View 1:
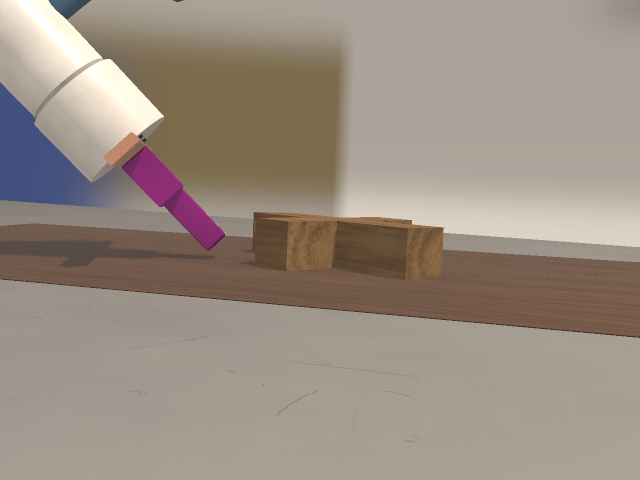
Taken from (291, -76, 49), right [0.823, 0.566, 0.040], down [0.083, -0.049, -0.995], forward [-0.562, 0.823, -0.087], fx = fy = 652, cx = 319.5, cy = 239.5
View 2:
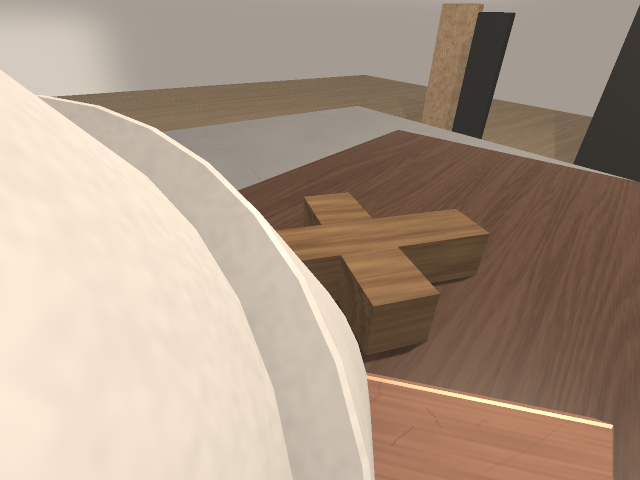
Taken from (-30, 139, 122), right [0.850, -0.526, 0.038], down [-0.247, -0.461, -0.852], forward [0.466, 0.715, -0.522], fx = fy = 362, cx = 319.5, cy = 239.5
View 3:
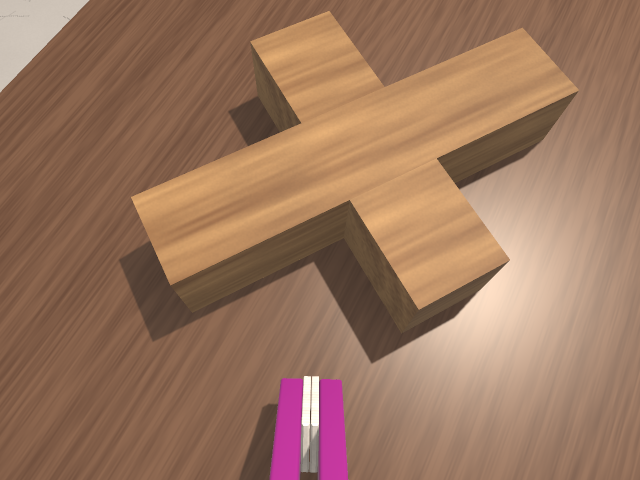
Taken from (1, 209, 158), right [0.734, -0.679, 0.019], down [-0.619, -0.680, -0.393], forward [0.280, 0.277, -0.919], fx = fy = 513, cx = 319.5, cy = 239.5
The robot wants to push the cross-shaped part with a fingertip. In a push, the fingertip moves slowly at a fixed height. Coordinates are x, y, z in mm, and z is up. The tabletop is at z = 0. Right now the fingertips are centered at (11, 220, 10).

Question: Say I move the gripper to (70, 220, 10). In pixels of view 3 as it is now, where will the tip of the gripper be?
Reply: (450, 264)

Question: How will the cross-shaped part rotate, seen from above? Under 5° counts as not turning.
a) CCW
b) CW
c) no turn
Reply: a
